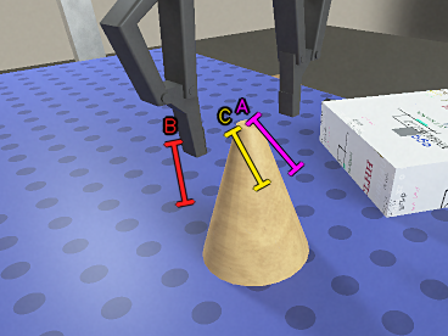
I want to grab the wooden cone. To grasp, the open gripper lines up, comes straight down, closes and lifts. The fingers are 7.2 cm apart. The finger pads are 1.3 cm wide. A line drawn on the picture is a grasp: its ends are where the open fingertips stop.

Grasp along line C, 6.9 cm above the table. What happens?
It's held firmly, and lifts cleanly.
